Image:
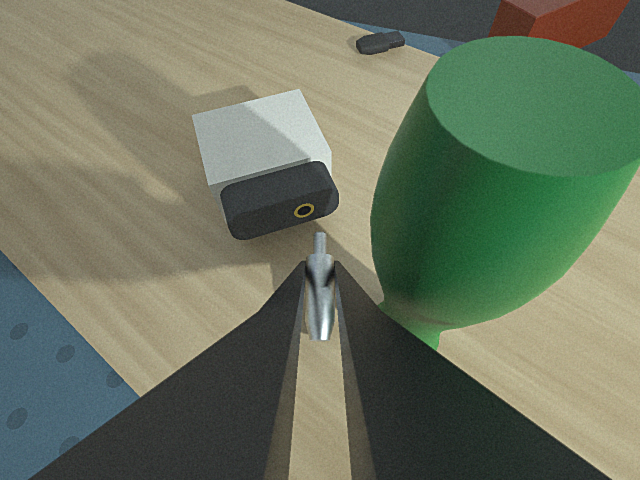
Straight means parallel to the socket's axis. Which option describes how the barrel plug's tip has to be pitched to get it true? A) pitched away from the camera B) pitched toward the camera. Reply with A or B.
A
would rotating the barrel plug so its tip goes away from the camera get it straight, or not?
yes
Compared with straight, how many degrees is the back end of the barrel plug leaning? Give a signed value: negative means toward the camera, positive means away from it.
+7°
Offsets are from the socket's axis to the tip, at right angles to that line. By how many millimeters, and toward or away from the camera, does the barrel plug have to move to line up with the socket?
2 mm toward the camera.
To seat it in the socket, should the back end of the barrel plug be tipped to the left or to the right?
right
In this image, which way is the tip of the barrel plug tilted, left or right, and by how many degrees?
Right, 21 degrees
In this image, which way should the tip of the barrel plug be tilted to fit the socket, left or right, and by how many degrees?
Left, 21 degrees
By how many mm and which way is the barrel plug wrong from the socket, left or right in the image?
3 mm right
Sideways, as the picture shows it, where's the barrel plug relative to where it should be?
Too far right
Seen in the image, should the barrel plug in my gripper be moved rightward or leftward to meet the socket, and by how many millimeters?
Leftward, 3 mm
